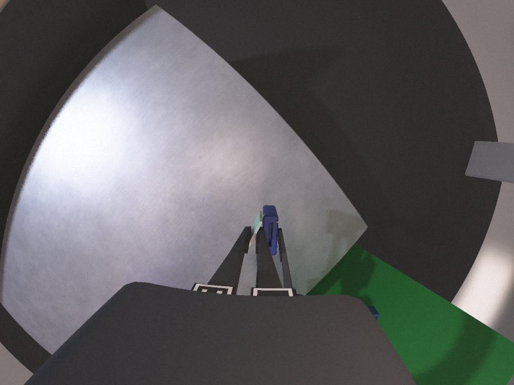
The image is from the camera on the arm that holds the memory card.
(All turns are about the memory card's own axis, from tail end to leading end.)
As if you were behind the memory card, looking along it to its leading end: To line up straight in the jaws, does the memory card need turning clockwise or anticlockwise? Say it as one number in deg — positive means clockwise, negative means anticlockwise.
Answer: -25
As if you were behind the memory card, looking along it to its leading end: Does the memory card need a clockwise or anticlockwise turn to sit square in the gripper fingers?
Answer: anticlockwise
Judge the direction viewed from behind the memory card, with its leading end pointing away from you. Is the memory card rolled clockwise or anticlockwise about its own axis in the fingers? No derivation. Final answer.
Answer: clockwise
